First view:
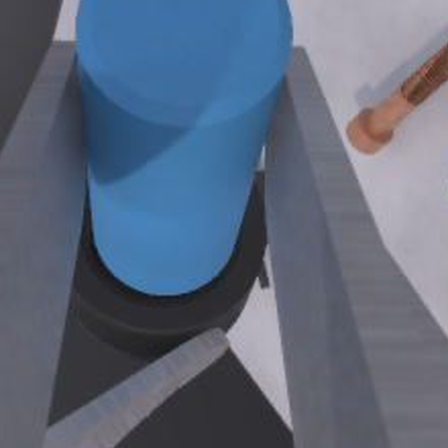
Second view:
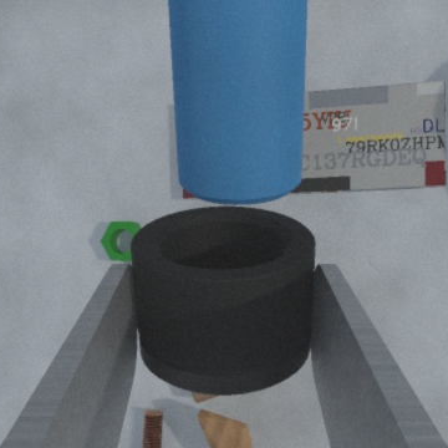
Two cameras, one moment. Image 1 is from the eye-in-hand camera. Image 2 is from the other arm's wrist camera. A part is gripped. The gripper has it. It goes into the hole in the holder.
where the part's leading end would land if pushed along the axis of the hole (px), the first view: (162, 248)
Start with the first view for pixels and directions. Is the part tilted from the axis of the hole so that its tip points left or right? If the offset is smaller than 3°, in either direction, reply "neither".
neither
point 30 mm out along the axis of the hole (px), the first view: (167, 159)
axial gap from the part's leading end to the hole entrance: 10.9 mm
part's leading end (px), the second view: (240, 186)
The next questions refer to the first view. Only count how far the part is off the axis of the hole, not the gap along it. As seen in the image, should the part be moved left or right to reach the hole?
Left
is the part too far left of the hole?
no
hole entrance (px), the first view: (161, 226)
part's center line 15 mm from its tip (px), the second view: (239, 100)
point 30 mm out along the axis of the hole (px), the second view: (219, 72)
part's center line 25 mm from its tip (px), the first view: (170, 169)
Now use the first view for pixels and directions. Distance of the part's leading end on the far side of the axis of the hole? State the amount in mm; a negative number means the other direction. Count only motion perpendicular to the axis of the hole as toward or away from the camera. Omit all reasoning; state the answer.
-3.7
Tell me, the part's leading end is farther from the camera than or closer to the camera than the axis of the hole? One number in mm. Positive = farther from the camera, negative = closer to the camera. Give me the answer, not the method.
-3.7
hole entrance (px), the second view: (222, 238)
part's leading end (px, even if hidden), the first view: (165, 228)
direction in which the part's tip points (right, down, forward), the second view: [0.02, 0.87, 0.50]
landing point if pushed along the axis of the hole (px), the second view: (240, 242)
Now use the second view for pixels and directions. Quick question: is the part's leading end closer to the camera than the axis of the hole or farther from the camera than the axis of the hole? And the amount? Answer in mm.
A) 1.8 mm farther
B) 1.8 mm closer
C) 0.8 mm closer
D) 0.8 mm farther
B
